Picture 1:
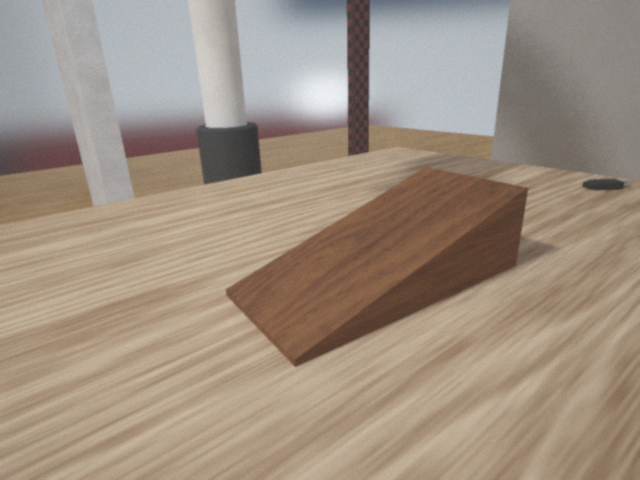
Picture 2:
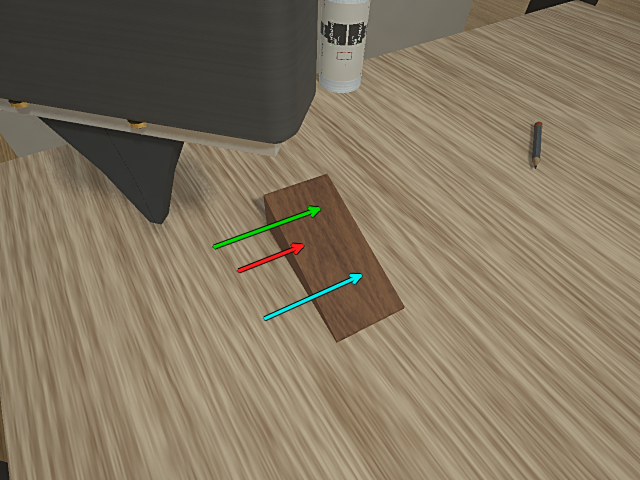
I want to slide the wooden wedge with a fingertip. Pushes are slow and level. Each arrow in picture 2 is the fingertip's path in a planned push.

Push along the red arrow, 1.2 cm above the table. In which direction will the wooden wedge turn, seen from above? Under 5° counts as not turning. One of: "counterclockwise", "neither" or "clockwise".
neither
